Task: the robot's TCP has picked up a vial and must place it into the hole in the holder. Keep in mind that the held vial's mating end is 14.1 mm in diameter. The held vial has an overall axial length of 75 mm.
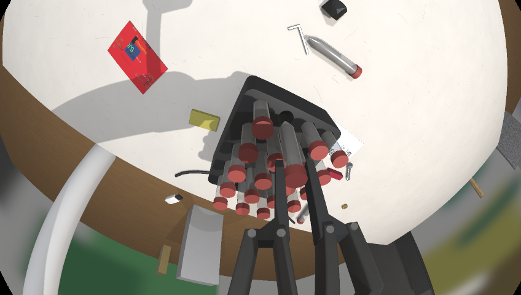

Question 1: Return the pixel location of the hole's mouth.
[285, 117]
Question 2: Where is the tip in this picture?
[285, 122]
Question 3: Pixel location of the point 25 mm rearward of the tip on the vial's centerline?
[288, 137]
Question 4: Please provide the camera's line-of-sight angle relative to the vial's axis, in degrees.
32
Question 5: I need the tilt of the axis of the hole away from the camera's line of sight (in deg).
30
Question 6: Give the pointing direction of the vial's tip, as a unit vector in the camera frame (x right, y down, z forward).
[0.00, -0.63, 0.78]
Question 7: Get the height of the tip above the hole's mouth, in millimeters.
1.9
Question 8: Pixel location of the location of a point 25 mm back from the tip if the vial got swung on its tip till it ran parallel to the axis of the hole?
[289, 136]
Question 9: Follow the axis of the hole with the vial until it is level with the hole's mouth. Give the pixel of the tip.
[284, 121]
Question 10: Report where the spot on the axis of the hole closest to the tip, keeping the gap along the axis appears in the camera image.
[286, 118]
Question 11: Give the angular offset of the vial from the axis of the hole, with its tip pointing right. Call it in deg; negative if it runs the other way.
3
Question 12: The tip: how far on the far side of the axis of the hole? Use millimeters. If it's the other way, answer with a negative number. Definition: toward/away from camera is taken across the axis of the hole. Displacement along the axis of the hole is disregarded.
4.0
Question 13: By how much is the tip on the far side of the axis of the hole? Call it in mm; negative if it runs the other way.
4.0
